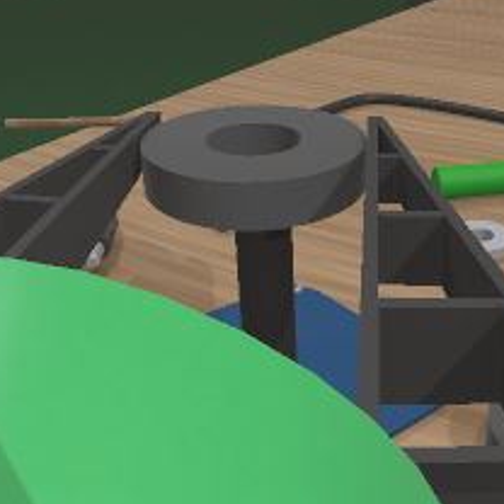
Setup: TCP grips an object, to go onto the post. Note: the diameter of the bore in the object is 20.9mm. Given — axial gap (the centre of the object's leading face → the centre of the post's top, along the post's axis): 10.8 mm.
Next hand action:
It's lined up and straight, so guide it straight on.
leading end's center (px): (254, 182)
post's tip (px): (263, 227)
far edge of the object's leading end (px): (253, 144)
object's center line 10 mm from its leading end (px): (253, 139)
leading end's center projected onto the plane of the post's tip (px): (256, 226)
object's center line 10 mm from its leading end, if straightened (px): (253, 139)
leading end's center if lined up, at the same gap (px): (261, 182)
